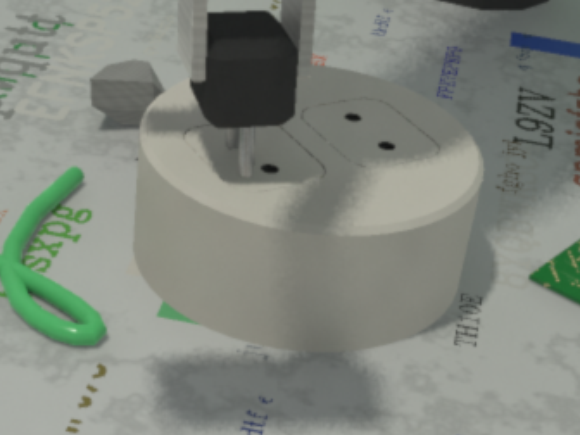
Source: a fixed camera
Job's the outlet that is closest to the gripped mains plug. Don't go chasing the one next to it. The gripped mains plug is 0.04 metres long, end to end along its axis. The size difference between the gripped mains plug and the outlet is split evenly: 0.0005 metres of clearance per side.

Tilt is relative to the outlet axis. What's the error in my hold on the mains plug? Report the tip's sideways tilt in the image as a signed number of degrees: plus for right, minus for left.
4°
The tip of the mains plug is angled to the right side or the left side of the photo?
It is angled to the right side.
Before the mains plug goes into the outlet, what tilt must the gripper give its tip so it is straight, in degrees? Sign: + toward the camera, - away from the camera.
-4°
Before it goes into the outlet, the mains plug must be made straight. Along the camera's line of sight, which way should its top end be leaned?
Toward the camera
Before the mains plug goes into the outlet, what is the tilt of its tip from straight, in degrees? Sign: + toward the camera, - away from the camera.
+4°
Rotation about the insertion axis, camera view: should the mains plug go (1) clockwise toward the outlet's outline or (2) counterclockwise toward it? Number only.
2
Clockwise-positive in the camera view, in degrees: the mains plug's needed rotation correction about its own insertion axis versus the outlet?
-17°
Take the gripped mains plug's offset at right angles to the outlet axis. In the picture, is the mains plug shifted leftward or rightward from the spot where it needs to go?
It's shifted leftward.
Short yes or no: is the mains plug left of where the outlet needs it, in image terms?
Yes
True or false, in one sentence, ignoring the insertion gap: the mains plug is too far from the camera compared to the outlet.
False, it is not too far from the camera.
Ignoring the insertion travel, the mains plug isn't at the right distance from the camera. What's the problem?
It's too close to the camera.
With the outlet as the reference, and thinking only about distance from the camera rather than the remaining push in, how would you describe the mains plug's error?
Closer to the camera than the target
